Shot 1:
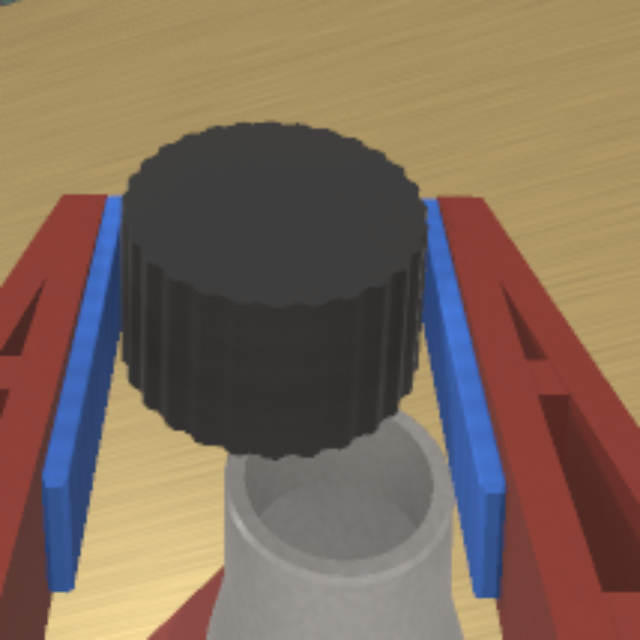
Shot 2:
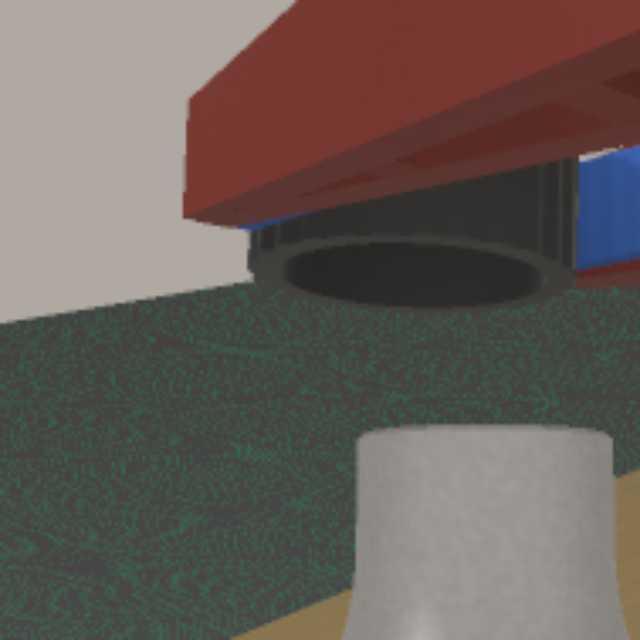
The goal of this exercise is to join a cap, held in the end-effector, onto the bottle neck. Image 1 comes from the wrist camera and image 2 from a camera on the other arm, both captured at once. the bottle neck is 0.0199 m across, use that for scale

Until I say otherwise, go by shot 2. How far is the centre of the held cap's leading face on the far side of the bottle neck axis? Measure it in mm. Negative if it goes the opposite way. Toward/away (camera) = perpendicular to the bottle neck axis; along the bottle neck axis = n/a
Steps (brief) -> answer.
Shot 2: leading end at (413, 278), bottle neck at (485, 436)
Shot 1: leading end at (269, 337), bottle neck at (338, 474)
Let g be the gap along the axis, d the offset away from shot 2's camera, and s the offset to the right in shot 2
s ≈ -5.7 mm
In shot 2 it looks 12.3 mm out along the axis: 1.0 g - 0.09 d = 12.3
In shot 1 it looks -6.1 mm across the axis (right is positive): 0.63 d + 0.78 s = -6.1
Solving: g = 12.1 mm, d = -2.6 mm
Answer: -2.6
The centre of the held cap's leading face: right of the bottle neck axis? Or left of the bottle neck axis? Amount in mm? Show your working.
Leading end at (413, 278), bottle neck at (485, 436)
Gap along the axis ≈ 12.1 mm
Pushed straight on, it lands at (411, 432)
Its miss has a component of 74.0 px left
Scale that way ≈ 12.98 px/mm
Offset = 74.0 / 12.98 = 5.7 mm
Answer: left, 5.7 mm
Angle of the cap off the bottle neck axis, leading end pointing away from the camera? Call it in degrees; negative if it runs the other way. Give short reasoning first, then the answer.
Leading end at (413, 278)
10 mm back along its center line: (417, 157)
If it were straight, that would be at (414, 155)
The difference has a component of 1.1 px farther from the camera
At about 3.88 px/mm, that's 1.1 / 3.88 = 0.3 mm
Its tail end leans asin(0.3 / 10) = 2° that way, so its leading end points closer to the camera
Answer: -2
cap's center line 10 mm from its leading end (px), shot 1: (273, 235)
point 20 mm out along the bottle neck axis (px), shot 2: (485, 190)
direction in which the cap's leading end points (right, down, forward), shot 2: [-0.02, 0.98, -0.22]
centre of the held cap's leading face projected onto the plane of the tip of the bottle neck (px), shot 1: (269, 454)
